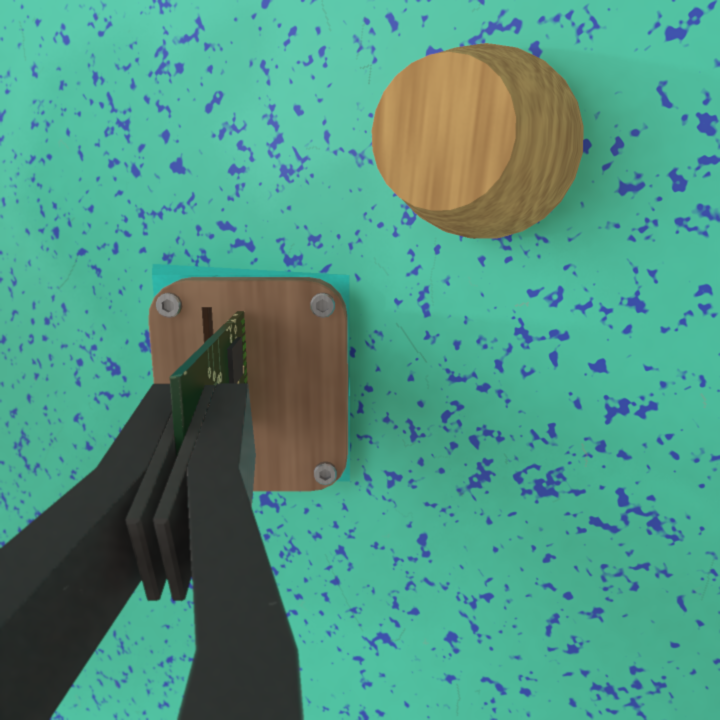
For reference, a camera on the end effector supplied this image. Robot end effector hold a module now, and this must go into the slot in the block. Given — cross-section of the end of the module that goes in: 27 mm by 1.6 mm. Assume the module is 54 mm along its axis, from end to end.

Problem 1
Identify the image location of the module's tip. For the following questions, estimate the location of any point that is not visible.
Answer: (243, 367)
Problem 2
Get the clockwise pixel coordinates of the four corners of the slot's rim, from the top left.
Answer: (201, 306), (211, 306), (218, 420), (208, 420)
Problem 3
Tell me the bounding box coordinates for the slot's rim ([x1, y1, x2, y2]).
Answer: [201, 306, 218, 420]
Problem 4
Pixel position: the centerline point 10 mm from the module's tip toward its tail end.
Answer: (235, 379)
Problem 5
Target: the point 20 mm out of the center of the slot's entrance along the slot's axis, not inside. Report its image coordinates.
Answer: (188, 390)
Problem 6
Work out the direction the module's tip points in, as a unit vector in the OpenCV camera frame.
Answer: [0.00, -0.26, 0.97]
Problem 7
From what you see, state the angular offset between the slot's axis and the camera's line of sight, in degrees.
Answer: 20°
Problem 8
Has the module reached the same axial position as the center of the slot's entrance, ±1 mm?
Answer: Yes
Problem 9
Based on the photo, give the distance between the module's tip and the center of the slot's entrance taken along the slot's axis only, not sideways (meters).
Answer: 0.0001 m
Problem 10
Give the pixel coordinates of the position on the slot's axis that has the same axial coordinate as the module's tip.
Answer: (210, 364)
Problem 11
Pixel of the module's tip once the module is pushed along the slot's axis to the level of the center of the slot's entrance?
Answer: (243, 366)
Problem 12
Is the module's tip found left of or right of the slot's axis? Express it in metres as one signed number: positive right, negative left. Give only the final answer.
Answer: 0.0079
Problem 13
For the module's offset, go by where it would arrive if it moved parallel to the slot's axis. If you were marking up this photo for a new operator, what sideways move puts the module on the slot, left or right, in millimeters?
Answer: Left, 7.9 mm
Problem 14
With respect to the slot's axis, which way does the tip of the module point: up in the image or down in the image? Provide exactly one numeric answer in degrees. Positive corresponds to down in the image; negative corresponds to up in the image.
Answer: 0
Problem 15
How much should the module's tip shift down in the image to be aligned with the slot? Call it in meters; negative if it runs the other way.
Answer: -0.0005
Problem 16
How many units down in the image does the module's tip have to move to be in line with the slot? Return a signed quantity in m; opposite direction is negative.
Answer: -0.0005
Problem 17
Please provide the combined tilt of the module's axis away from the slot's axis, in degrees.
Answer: 0°
